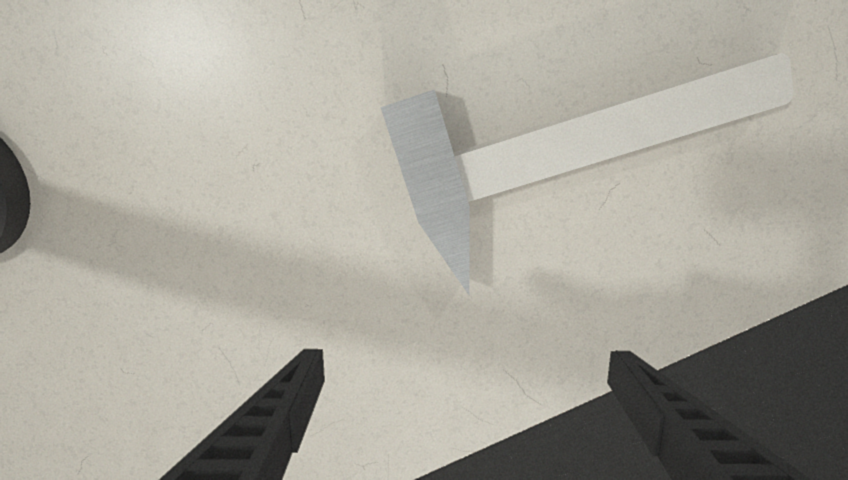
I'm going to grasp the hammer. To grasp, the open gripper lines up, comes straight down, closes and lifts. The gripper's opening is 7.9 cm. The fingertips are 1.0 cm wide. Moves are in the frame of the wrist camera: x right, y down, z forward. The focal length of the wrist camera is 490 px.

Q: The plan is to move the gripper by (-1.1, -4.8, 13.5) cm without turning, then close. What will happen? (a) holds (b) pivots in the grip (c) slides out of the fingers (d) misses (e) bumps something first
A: a

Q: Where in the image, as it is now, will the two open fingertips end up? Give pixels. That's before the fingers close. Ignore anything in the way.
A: (353, 216) and (496, 216)
